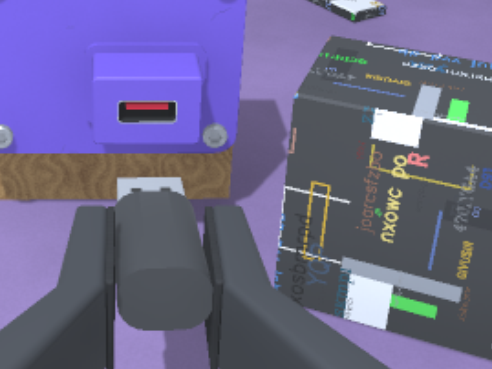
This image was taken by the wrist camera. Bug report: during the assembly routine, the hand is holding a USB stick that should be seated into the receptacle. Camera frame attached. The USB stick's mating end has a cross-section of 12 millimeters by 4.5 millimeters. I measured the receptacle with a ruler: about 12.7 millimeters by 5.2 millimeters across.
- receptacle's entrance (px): (147, 111)
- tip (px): (148, 187)
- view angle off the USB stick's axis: 25°
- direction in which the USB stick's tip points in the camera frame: [-0.04, -0.29, 0.96]

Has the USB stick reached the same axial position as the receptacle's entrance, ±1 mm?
no
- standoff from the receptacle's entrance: 35.8 mm
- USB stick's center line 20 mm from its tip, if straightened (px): (154, 254)
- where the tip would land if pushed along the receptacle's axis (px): (141, 98)

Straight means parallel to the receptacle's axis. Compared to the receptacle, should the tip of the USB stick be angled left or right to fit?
Right.

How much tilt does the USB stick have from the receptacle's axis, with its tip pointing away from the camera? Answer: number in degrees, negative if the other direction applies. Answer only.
9

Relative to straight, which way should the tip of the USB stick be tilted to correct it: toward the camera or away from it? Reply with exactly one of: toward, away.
toward

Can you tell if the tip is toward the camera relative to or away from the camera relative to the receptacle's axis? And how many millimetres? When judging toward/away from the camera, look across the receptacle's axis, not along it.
3.5 mm toward
